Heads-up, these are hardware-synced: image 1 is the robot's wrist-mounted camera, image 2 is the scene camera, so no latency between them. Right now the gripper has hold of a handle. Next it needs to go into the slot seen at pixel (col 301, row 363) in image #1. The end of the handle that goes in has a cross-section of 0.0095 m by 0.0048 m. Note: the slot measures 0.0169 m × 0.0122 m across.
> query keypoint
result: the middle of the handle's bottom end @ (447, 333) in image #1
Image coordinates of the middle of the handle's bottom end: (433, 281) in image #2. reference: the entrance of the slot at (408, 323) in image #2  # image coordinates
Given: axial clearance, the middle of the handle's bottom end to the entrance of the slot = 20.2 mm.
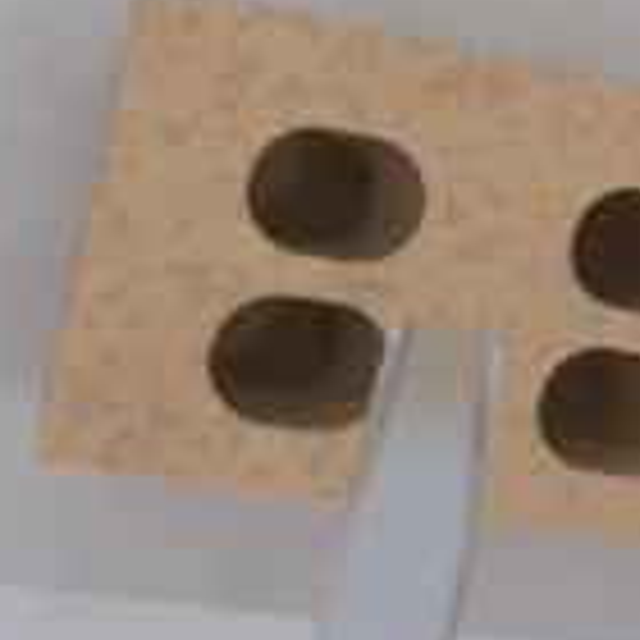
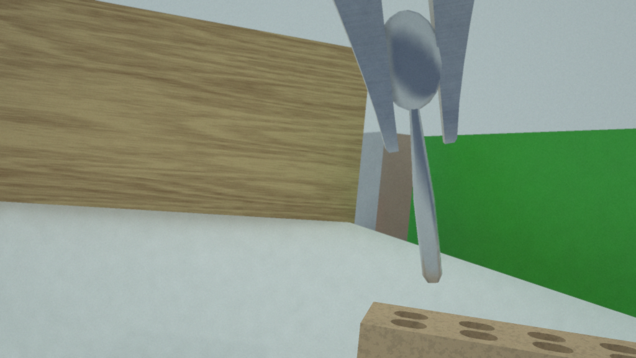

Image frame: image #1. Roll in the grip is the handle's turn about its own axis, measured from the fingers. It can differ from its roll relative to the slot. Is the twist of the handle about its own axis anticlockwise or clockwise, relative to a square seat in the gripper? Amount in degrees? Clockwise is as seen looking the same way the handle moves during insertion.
13 degrees clockwise
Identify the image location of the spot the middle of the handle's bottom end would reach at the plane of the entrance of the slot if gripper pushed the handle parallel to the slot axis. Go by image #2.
(428, 323)
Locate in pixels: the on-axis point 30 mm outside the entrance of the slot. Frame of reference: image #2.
(415, 260)
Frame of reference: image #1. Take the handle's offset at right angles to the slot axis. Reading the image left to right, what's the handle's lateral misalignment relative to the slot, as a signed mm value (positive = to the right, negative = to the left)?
+10.1 mm
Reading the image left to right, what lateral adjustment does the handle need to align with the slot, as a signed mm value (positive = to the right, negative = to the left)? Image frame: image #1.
-10.1 mm
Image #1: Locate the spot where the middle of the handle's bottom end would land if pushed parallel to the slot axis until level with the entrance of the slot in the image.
(409, 313)
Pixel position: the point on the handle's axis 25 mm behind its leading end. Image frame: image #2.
(427, 233)
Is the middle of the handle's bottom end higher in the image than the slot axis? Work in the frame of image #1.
Yes
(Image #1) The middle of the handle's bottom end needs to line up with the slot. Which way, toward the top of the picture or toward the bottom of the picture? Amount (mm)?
4.3 mm down
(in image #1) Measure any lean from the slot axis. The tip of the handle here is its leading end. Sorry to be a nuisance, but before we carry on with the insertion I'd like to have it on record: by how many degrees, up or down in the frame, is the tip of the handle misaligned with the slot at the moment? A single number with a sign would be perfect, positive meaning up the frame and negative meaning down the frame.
+16°
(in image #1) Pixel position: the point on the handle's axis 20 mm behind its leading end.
(428, 430)
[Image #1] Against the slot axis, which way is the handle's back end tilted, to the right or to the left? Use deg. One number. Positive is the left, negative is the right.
14
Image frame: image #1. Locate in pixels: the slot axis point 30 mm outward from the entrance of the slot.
(342, 405)
